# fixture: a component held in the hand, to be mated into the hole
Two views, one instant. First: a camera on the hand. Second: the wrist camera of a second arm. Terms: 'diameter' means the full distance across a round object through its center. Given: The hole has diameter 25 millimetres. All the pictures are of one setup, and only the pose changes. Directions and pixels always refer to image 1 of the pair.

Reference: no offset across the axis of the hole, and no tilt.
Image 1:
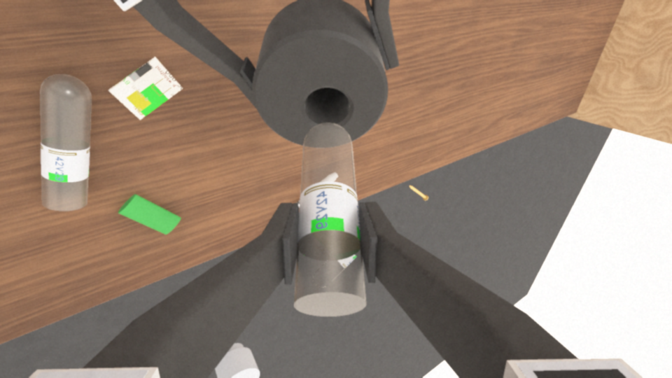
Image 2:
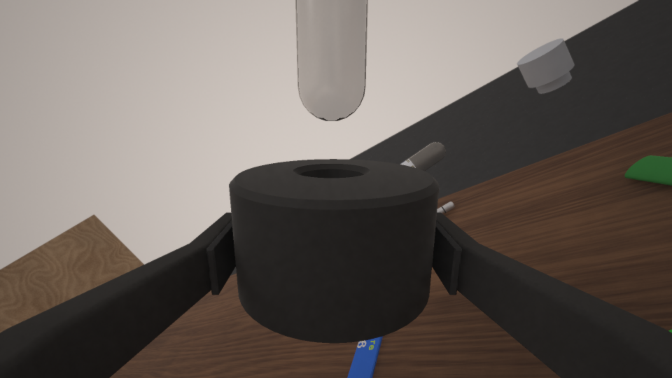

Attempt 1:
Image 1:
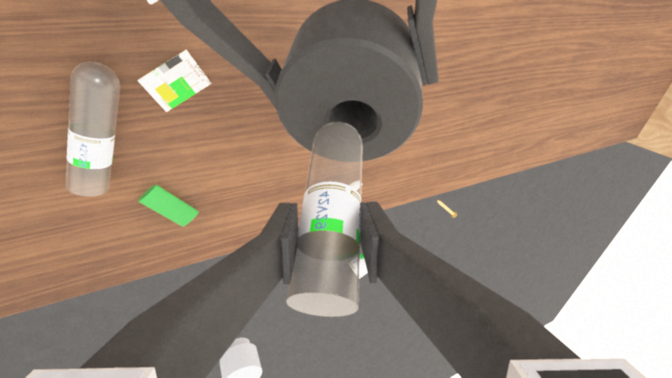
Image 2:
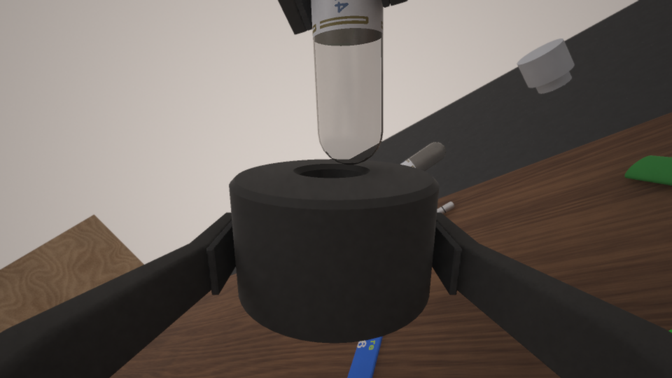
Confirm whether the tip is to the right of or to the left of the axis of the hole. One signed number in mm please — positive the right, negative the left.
-6.3
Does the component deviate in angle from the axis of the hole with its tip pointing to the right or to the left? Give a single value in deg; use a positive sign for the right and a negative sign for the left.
-3

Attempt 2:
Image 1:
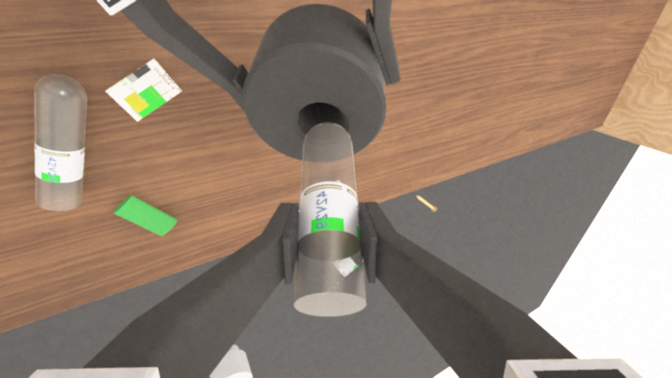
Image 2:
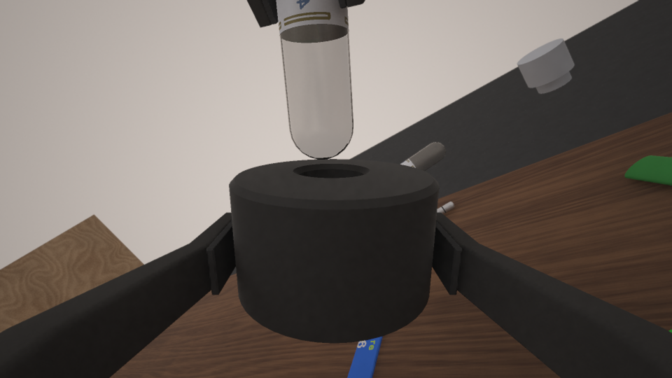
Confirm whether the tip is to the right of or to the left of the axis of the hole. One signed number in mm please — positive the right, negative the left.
3.7
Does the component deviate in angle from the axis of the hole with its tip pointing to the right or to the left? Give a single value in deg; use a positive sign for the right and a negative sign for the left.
-4
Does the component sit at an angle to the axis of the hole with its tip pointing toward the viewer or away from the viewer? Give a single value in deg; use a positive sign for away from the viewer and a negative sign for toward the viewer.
1

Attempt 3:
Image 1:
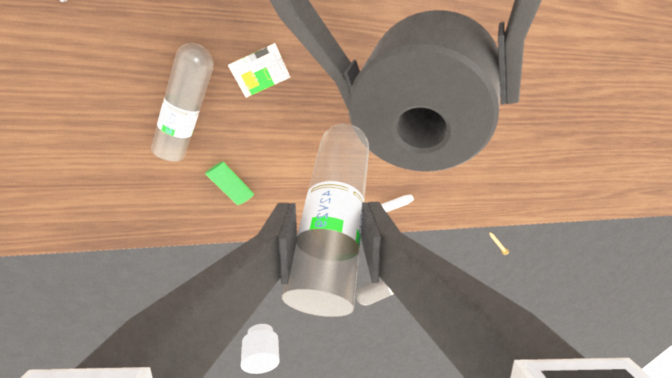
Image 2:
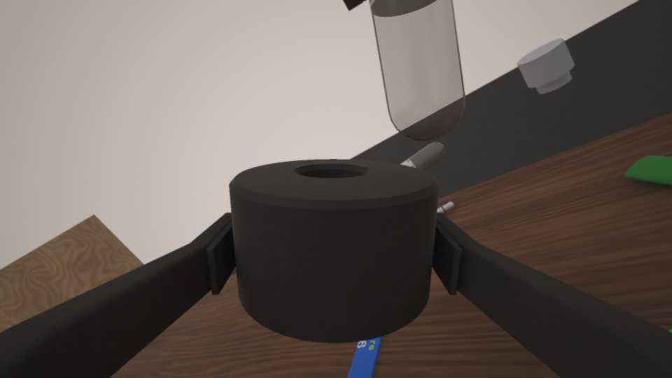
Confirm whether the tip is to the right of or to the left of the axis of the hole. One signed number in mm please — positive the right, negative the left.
-33.7
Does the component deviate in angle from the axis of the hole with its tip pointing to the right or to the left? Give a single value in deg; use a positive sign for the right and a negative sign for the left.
-13

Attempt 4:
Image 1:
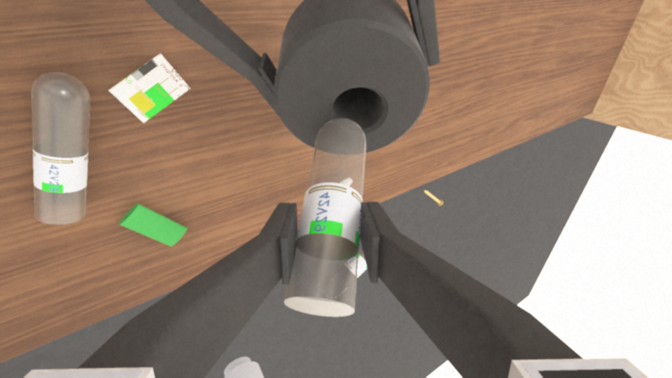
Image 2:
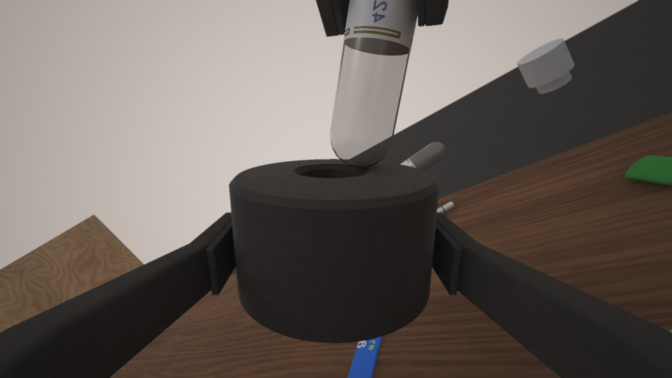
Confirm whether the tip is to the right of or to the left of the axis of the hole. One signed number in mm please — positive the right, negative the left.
-7.7
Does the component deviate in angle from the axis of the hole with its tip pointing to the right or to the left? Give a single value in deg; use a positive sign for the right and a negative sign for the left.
8
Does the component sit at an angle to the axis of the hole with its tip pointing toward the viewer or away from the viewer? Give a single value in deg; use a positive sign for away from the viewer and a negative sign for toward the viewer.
-3

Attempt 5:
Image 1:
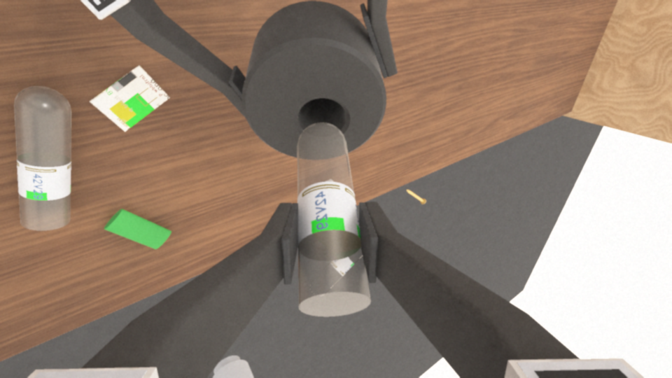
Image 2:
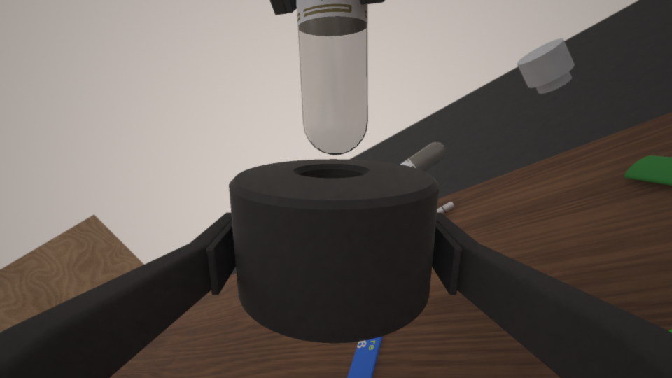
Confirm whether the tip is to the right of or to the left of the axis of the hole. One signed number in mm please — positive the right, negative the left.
-1.0
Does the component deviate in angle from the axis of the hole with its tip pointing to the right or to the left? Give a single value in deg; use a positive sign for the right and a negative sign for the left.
-2
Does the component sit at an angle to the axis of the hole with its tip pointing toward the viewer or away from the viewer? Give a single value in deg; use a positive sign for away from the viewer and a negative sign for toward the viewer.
0
